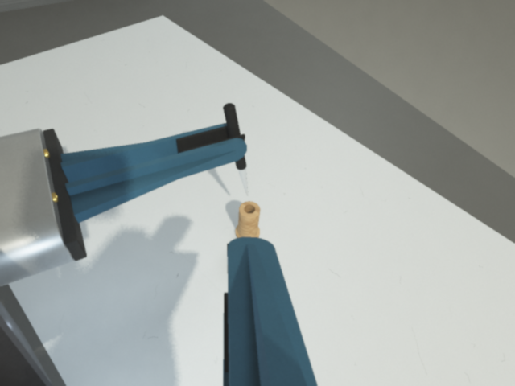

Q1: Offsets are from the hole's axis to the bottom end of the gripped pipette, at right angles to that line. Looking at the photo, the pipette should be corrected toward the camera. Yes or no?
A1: Yes

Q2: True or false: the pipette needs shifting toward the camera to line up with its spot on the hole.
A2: True

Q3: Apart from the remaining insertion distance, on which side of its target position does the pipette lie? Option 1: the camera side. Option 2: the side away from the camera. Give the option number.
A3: 2

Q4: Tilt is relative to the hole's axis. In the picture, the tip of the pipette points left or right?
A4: right

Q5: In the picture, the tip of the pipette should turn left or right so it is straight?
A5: left

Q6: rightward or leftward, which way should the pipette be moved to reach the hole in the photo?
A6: rightward

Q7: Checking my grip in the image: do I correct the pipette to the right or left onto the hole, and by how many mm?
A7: Right, 2 mm

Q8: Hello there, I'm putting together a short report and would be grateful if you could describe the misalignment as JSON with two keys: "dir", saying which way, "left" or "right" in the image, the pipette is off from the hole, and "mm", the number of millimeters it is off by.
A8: {"dir": "left", "mm": 2}

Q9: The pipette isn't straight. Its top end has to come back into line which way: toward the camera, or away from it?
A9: toward
